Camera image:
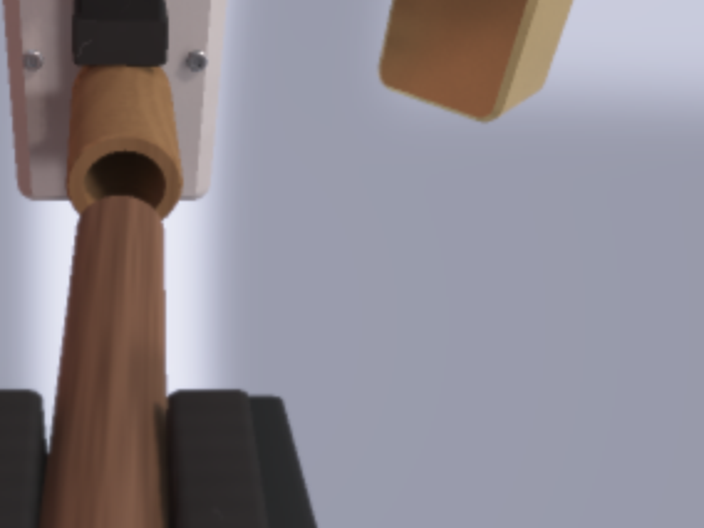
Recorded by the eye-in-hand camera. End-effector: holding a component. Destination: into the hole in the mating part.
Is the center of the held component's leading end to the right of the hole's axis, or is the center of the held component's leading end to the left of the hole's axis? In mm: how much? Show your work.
Tip at (120, 229), hole at (124, 187)
Gap along the axis ≈ 12.2 mm
Pushed straight in, it lands at (119, 179)
Its miss has a component of 5.2 px left
Scale that way ≈ 7.06 px/mm
Offset = 5.2 / 7.06 = 0.7 mm
Answer: 0.7 mm left
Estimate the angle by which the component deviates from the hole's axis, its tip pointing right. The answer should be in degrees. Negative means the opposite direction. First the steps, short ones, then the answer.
Tip at (120, 229)
30 mm back along its center line: (111, 396)
If it were straight, that would be at (124, 398)
The difference has a component of 13.3 px left
At about 9.69 px/mm, that's 13.3 / 9.69 = 1.4 mm
Its rear end leans asin(1.4 / 30) = 3° that way, so its tip points right
Answer: +3
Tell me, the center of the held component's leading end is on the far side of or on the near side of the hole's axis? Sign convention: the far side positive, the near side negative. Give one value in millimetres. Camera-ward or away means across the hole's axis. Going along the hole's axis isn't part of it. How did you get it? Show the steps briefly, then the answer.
Tip at (120, 229), hole at (124, 187)
Gap along the axis ≈ 12.2 mm
Pushed straight in, it lands at (119, 179)
Its miss has a component of 7.8 px to the near side
Scale that way ≈ 6.06 px/mm
Offset = 7.8 / 6.06 = 1.3 mm
Answer: -1.3
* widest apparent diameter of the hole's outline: 83 px
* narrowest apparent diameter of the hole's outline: 70 px
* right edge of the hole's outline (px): (165, 185)
